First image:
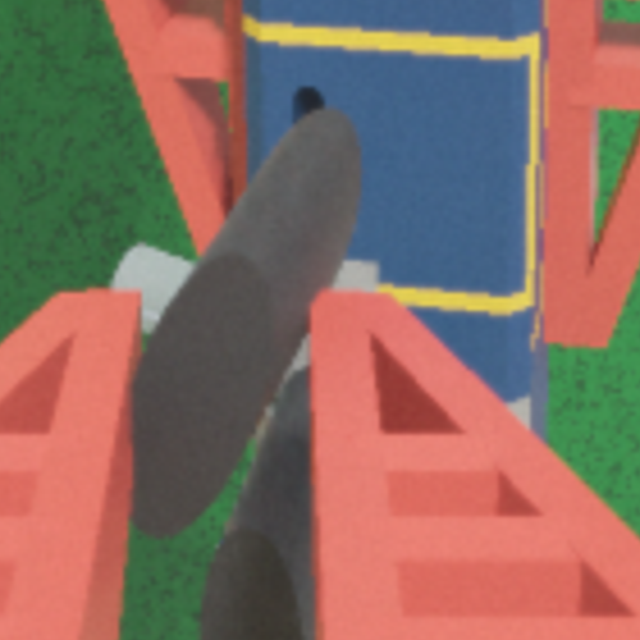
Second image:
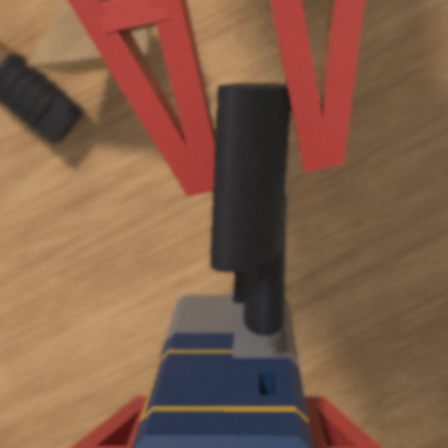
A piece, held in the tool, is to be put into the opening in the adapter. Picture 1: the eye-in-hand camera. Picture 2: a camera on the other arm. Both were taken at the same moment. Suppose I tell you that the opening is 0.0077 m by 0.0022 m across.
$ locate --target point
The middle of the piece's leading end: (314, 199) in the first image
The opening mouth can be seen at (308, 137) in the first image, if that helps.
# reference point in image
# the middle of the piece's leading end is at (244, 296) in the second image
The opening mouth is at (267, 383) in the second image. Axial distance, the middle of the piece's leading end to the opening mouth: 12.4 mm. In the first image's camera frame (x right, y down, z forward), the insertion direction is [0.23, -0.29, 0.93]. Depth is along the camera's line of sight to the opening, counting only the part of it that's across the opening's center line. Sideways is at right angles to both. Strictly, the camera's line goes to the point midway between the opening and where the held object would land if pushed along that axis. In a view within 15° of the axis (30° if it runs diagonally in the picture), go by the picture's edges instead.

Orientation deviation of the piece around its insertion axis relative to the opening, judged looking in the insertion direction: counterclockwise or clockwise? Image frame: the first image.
clockwise
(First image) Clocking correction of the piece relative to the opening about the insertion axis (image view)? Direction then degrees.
CCW 18 deg
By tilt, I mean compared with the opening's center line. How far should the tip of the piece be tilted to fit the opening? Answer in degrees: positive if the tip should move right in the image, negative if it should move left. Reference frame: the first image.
-3°
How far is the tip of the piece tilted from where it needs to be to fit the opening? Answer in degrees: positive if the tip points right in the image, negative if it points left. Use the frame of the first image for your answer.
+3°
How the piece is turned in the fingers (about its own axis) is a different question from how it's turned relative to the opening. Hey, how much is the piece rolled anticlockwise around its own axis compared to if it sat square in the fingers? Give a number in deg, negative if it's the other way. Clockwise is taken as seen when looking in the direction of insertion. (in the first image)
-18
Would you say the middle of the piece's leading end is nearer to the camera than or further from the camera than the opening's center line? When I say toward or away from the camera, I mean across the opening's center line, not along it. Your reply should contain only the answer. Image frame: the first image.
nearer
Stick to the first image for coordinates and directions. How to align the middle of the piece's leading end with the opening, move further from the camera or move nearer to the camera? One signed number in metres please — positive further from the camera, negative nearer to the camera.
+0.0025
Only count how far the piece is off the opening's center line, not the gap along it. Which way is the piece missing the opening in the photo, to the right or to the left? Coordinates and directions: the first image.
It's missing it to the right.
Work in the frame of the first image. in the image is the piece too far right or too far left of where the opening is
too far right
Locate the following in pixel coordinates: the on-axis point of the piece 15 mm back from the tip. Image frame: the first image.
(250, 307)
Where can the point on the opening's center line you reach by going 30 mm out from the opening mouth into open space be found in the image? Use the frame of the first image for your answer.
(203, 353)
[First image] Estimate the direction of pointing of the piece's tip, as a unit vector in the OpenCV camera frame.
[0.28, -0.27, 0.92]
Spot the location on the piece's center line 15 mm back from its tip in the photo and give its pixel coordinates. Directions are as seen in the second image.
(251, 177)
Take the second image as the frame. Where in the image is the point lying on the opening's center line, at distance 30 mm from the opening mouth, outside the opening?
(269, 153)
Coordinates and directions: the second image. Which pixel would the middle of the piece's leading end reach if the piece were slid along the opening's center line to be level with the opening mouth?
(244, 388)
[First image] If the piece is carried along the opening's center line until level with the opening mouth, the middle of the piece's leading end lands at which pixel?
(349, 121)
